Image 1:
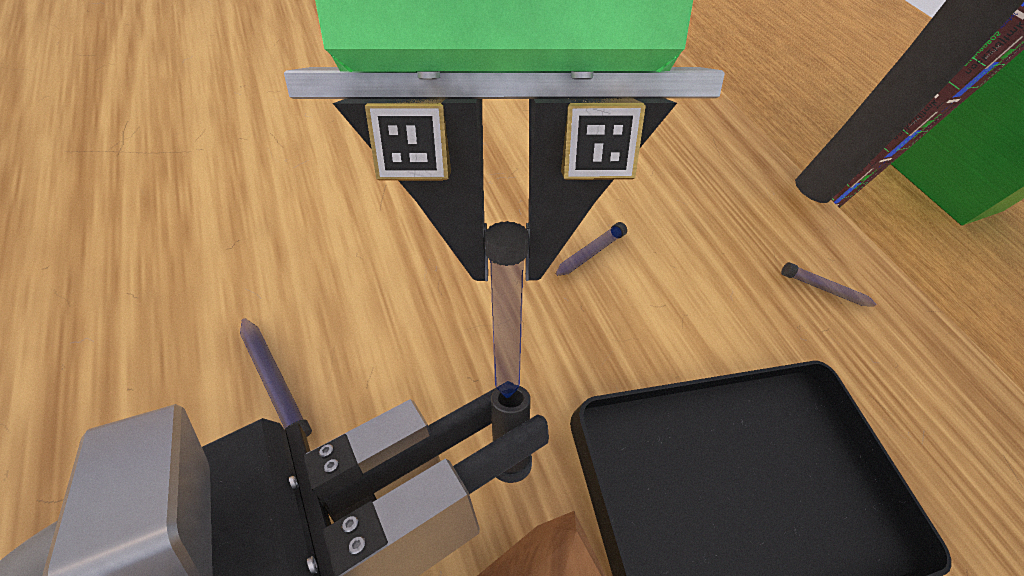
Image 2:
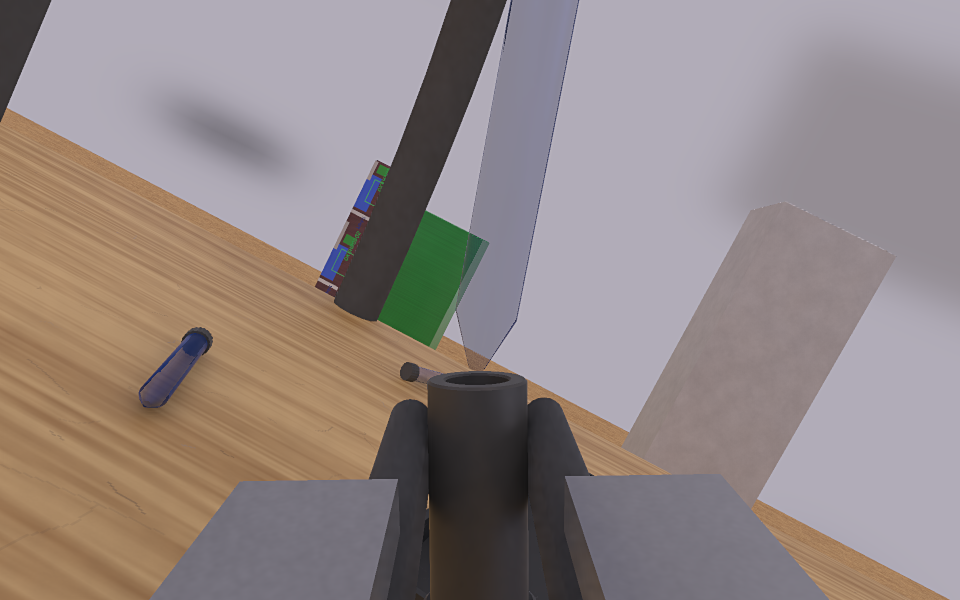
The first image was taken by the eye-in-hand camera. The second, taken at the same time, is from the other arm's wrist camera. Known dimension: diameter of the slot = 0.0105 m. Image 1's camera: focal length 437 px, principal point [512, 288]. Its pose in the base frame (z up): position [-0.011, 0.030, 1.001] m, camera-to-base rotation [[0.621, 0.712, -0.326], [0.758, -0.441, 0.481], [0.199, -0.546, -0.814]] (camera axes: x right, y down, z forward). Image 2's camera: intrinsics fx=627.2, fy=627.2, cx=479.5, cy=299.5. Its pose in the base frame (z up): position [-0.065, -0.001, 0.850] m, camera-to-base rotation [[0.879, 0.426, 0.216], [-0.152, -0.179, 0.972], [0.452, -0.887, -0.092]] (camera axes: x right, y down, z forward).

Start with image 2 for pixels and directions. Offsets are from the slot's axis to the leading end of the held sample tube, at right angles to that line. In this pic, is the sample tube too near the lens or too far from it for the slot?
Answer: Too near

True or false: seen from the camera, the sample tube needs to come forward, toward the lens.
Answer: False

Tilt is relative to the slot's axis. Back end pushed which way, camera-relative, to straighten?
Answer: Away from the camera.

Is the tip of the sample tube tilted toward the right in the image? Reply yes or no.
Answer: no

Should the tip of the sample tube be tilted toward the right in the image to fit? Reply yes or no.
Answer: yes

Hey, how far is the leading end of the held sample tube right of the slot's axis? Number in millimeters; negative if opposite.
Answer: -0.2

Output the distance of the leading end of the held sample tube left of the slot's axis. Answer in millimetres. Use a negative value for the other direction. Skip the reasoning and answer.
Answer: +0.2

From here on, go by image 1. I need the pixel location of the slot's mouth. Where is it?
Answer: [510, 397]

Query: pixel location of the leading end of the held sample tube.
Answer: [507, 395]

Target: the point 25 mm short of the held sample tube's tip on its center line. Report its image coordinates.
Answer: [507, 357]

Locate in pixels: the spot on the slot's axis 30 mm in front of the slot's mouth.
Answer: [510, 339]

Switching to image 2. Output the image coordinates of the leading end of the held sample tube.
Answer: [476, 368]

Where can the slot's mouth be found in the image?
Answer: [477, 378]

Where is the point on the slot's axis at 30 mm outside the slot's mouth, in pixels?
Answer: [475, 193]

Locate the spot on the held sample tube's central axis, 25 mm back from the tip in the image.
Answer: [505, 214]

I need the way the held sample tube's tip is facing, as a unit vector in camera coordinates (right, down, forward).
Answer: [-0.18, 0.97, 0.16]

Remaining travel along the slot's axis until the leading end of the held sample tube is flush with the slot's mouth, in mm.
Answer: 1.9 mm

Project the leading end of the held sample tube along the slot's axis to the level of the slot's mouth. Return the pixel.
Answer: [476, 380]

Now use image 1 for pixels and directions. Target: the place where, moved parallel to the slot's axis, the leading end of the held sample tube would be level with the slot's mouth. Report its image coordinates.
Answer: [507, 398]

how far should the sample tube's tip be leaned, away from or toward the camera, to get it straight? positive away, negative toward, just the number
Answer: -12.6°

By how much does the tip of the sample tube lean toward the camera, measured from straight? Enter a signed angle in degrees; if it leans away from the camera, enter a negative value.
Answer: -12.6°
